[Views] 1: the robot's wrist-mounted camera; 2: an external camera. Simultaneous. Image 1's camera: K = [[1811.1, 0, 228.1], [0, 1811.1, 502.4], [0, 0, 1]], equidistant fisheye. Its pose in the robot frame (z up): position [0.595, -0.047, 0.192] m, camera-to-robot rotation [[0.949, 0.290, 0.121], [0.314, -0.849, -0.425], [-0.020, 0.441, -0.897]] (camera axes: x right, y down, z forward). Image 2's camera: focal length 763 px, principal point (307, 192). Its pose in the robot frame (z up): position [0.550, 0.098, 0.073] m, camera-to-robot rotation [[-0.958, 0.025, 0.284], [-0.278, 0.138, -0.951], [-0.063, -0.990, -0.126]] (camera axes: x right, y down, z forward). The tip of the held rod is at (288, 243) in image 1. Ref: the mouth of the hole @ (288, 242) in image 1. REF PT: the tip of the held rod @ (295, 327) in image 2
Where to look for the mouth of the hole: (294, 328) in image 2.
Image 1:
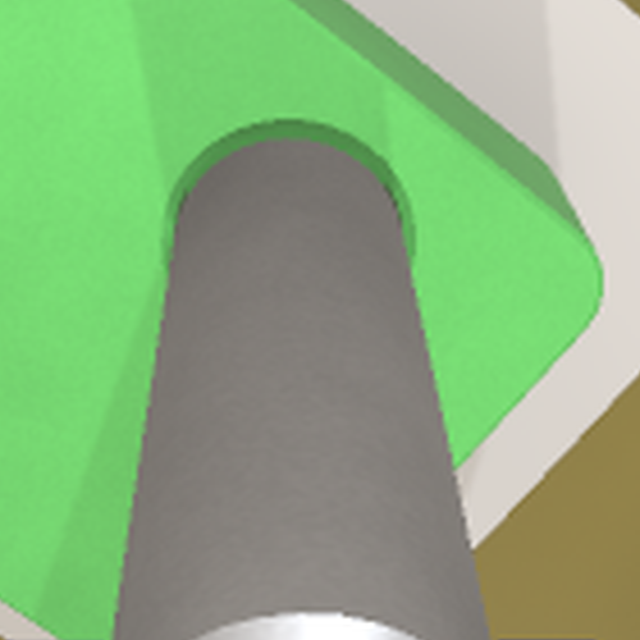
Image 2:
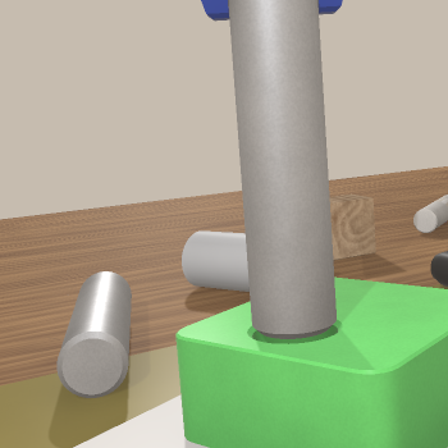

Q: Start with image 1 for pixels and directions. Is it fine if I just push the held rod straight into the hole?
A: Yes. It's lined up and straight, so guide it straight in.
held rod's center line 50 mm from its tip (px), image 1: (294, 433)
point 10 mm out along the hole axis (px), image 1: (289, 273)
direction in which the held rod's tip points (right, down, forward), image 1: [0.02, -0.44, 0.90]
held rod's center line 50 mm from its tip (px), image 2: (283, 153)
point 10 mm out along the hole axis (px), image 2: (292, 294)
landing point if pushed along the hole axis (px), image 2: (295, 328)
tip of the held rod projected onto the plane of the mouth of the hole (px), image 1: (288, 242)

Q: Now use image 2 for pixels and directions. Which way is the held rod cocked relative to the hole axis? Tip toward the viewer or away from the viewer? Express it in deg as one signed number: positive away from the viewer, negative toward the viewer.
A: 0.0
